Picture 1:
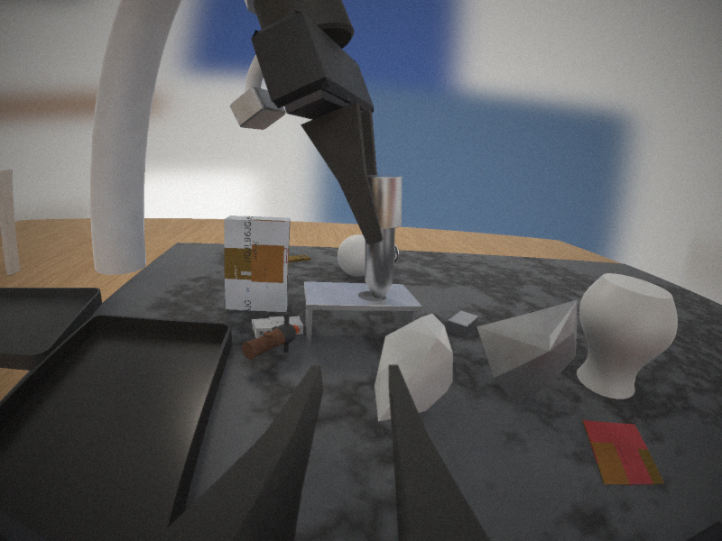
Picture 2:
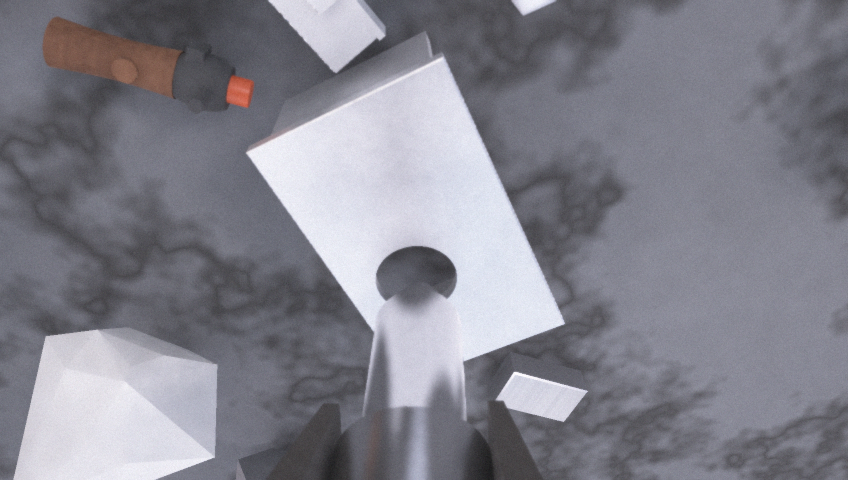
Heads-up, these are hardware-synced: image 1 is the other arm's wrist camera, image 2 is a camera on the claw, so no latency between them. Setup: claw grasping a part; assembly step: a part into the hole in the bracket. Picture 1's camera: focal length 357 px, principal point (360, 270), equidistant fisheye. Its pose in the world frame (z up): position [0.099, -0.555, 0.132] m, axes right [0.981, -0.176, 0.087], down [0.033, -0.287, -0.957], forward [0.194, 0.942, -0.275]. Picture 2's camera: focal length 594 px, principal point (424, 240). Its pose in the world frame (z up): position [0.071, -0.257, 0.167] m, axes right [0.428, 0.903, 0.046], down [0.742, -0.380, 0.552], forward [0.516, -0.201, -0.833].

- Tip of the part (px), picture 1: (378, 296)
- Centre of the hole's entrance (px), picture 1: (372, 296)
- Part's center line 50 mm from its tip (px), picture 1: (380, 234)
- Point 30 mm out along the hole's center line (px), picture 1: (375, 259)
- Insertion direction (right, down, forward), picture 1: [-0.09, 0.96, 0.28]
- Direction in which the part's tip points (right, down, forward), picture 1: [0.00, 0.95, 0.32]
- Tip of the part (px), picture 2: (419, 296)
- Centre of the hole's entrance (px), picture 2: (416, 279)
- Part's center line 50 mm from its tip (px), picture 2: (413, 434)
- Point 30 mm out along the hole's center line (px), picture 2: (421, 357)
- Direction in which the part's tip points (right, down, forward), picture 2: [0.02, -0.49, 0.87]
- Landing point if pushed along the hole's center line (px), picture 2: (419, 294)
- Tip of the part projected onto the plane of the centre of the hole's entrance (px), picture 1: (378, 296)
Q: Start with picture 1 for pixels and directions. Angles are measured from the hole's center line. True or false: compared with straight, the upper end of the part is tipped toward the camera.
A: True
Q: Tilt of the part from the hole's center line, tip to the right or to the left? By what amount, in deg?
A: Right, 5°
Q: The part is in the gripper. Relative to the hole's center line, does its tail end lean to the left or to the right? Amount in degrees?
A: Left, 5°
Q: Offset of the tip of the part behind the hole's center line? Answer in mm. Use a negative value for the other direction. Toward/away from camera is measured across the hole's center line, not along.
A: -0.2
